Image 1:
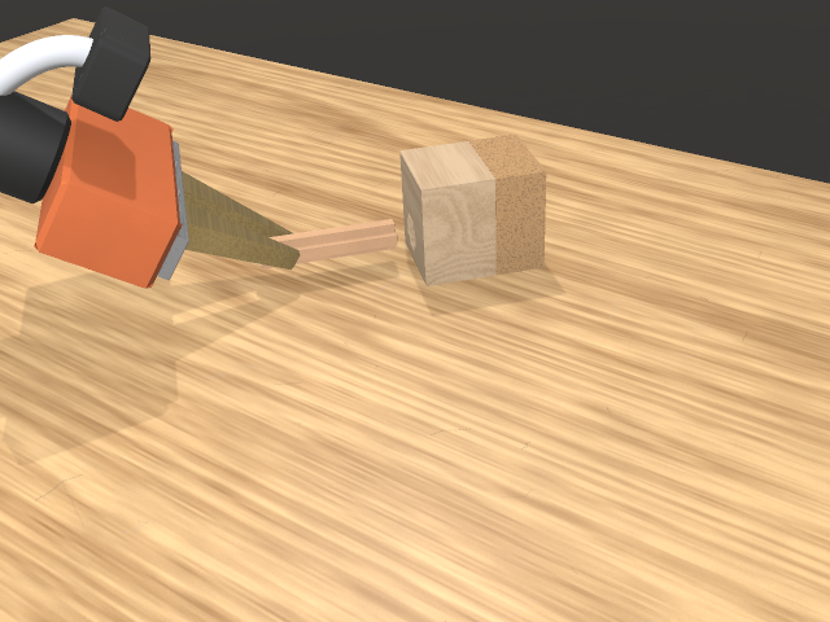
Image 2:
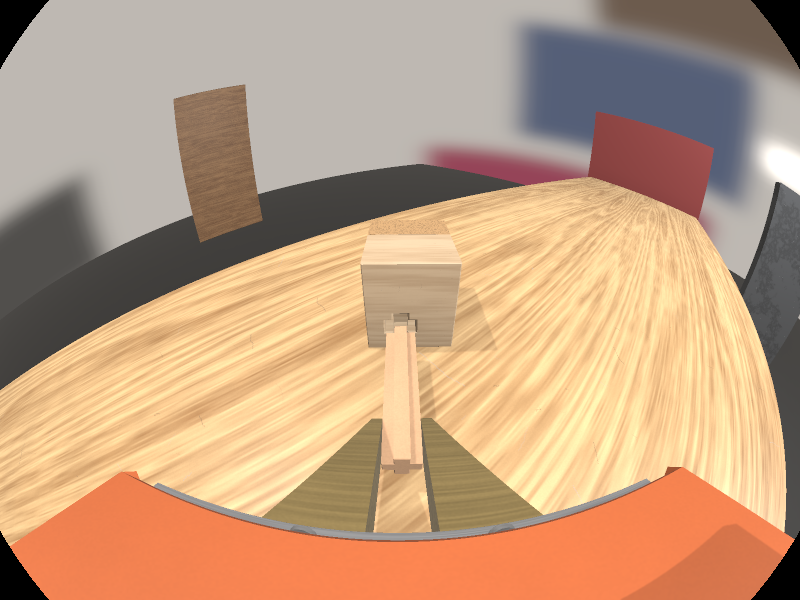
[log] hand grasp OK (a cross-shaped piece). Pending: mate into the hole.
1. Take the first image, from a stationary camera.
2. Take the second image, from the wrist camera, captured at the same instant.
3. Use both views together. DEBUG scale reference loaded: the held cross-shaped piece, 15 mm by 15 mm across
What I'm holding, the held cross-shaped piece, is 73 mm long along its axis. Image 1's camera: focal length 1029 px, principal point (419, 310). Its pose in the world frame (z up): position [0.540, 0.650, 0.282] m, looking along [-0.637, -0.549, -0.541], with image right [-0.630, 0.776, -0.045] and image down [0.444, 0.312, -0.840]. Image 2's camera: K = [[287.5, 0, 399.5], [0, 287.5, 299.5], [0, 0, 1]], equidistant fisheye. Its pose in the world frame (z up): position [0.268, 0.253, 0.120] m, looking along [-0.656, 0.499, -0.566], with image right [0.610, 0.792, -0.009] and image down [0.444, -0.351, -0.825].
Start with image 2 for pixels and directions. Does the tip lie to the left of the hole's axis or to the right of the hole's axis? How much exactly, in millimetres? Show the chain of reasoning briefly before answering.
Tip at (400, 336), hole at (400, 326)
Gap along the axis ≈ 9.4 mm
Pushed straight in, it lands at (400, 325)
Its miss has a component of 0.1 px right
Scale that way ≈ 1.79 px/mm
Offset = 0.1 / 1.79 = 0.1 mm
=> right, 0.1 mm
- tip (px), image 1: (394, 233)
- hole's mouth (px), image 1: (411, 232)
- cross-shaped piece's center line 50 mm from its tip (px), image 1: (302, 247)
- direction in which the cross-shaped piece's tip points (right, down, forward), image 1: [0.97, -0.16, 0.18]
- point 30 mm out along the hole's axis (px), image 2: (400, 366)
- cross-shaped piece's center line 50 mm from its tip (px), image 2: (401, 416)
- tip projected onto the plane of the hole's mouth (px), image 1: (411, 231)
